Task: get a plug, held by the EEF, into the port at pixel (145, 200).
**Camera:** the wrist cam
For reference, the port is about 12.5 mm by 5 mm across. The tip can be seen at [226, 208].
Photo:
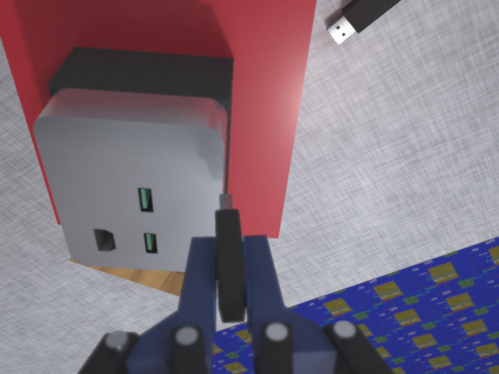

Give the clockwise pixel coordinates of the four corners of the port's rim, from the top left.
[137, 187], [151, 188], [153, 212], [140, 211]
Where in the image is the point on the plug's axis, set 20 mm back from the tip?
[228, 243]
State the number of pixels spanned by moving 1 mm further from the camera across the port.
1.9
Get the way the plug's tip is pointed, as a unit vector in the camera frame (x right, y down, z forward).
[-0.08, -0.49, 0.87]
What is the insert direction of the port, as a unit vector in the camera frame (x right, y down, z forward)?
[0.02, -0.66, 0.75]
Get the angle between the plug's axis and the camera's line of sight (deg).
32
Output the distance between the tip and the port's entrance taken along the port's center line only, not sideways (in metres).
0.0117
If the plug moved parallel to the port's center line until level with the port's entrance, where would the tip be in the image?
[228, 186]
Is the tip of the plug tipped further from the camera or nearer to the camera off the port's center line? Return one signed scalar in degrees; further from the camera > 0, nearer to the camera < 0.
13
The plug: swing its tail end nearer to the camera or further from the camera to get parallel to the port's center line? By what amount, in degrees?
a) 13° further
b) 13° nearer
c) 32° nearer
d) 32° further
a
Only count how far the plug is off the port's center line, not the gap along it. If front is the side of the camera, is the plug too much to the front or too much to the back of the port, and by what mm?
Too much to the front, 14.7 mm.
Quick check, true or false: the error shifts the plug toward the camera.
True
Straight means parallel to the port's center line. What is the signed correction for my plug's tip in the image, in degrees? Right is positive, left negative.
3°
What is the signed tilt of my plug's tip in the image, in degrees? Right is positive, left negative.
-3°
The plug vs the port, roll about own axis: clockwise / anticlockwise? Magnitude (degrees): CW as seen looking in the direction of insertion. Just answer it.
4° anticlockwise
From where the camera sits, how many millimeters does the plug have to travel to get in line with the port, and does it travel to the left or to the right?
28.5 mm, to the left
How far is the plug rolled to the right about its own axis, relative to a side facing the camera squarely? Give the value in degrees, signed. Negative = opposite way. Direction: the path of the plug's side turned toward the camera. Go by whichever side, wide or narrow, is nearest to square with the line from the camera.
2
